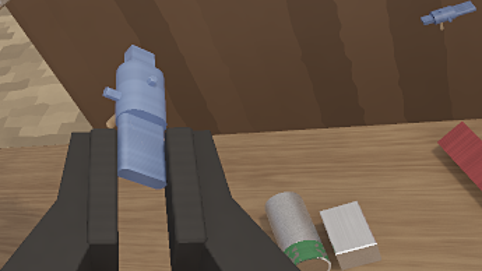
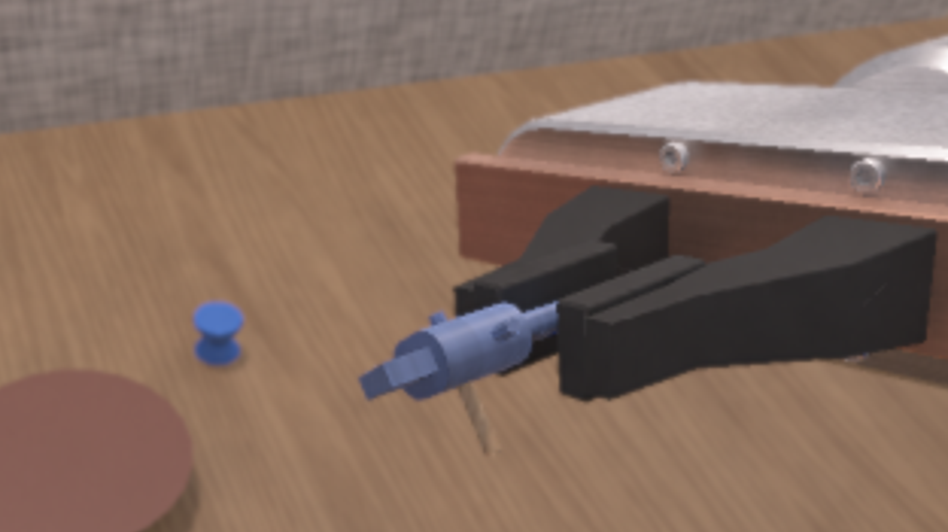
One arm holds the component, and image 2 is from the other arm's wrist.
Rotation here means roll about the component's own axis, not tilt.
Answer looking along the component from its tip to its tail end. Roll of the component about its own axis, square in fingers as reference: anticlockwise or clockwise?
Anticlockwise

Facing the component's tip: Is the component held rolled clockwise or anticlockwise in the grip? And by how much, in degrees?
Anticlockwise, 31°

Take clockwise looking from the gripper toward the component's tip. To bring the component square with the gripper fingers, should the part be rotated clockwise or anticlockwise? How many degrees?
Anticlockwise, 31°
